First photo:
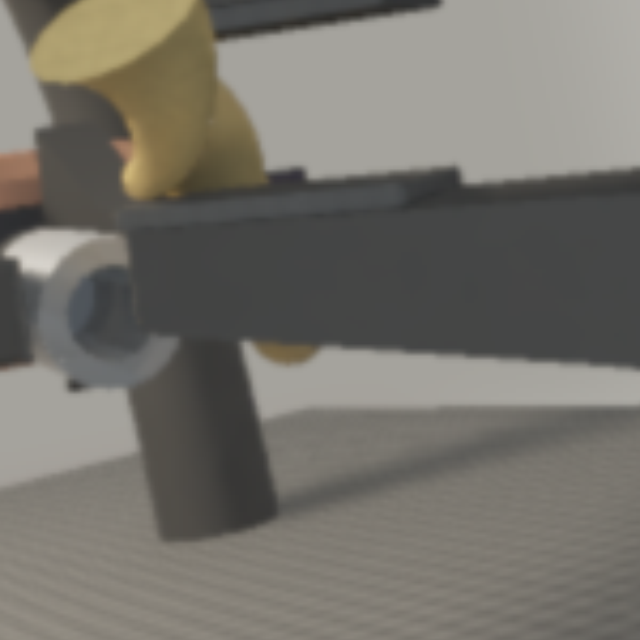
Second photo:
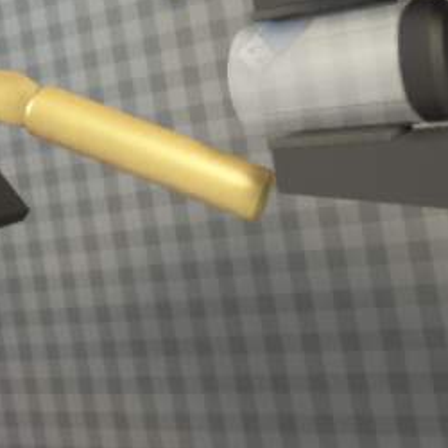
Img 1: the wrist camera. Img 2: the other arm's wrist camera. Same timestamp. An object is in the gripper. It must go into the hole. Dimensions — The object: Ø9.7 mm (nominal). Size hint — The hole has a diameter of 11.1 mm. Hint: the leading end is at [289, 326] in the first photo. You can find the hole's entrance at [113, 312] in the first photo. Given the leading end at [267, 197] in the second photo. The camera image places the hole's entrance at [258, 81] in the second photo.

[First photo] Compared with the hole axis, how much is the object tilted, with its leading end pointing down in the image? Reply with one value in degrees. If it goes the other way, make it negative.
7
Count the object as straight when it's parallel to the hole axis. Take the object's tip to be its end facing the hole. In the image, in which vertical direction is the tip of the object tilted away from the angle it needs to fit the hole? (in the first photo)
Down
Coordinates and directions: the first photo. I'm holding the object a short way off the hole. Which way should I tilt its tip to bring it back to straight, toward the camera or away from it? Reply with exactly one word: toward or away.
toward
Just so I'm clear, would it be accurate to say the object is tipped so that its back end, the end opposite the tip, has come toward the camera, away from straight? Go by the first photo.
Yes
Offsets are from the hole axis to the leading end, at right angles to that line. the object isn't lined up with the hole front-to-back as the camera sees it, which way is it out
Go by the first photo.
back, away from the camera
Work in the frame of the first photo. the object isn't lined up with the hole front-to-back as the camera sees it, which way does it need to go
forward, toward the camera
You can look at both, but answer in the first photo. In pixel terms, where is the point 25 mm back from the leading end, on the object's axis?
[266, 287]
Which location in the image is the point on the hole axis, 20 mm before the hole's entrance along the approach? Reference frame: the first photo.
[173, 328]
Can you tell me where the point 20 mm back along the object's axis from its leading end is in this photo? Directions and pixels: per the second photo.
[162, 157]
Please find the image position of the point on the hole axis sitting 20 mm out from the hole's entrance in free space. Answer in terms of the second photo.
[161, 94]
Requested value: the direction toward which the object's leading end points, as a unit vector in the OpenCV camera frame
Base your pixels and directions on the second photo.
[0.93, 0.35, -0.10]
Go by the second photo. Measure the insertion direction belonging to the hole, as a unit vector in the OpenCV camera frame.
[0.88, -0.09, -0.47]
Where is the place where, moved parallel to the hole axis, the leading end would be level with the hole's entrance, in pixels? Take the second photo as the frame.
[286, 197]
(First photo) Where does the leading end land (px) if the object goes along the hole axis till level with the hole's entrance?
[275, 323]
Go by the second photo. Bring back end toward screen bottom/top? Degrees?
Toward screen bottom, 25°
